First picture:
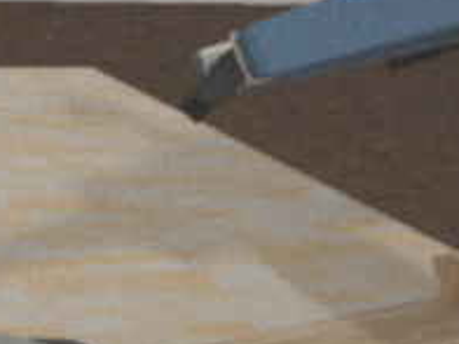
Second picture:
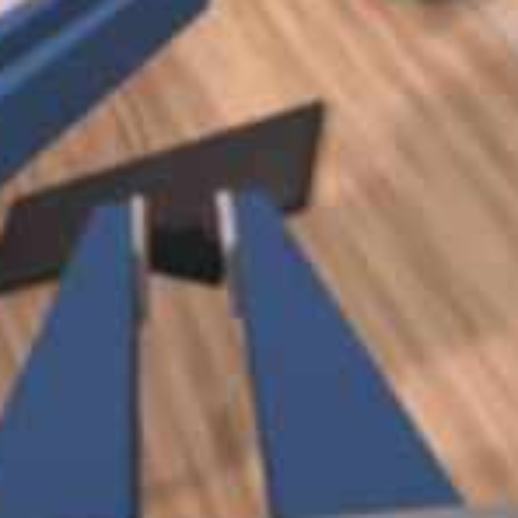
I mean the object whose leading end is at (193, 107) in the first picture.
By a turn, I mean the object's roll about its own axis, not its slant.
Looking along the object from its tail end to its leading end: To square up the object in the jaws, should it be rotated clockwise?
No
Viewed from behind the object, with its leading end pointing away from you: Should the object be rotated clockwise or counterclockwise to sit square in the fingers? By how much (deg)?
Counterclockwise, 18°
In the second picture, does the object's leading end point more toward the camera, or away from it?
Away
